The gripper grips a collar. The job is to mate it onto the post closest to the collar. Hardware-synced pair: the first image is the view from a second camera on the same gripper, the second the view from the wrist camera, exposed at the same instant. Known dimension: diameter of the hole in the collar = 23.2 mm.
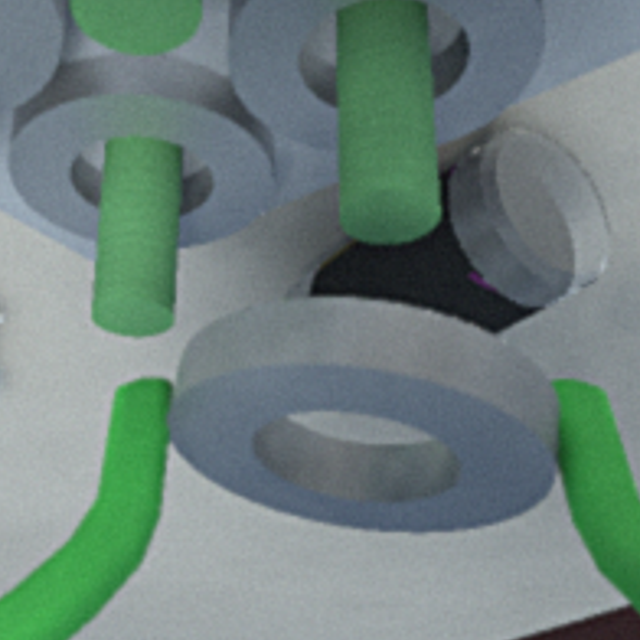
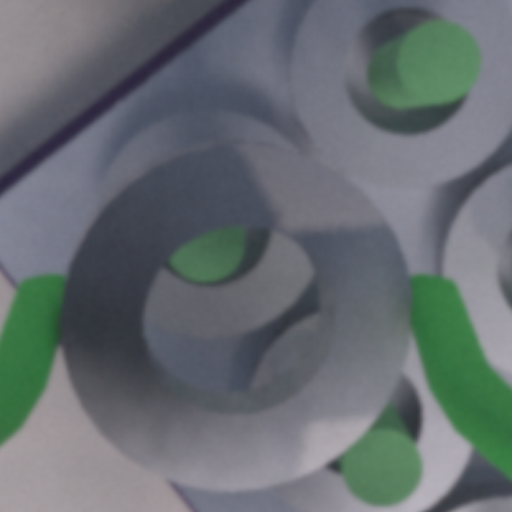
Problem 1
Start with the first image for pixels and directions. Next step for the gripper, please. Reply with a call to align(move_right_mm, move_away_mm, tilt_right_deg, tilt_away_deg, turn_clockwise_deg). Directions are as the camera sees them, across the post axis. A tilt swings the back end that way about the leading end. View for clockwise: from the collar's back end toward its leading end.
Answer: align(3.7, 5.0, 9, 5, 0)
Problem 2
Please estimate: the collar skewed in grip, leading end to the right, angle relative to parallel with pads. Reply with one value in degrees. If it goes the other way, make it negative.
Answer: +9
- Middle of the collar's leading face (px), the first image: (364, 399)
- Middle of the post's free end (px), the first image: (389, 217)
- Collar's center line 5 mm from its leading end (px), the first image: (358, 439)
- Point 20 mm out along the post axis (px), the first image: (395, 359)
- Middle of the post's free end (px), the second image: (204, 242)
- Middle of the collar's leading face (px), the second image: (230, 305)
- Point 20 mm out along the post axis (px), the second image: (199, 261)
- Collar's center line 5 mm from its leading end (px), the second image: (237, 315)
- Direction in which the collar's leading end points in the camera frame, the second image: [-0.12, -0.12, 0.99]
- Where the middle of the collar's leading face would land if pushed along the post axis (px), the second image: (231, 271)
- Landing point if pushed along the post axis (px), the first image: (358, 196)
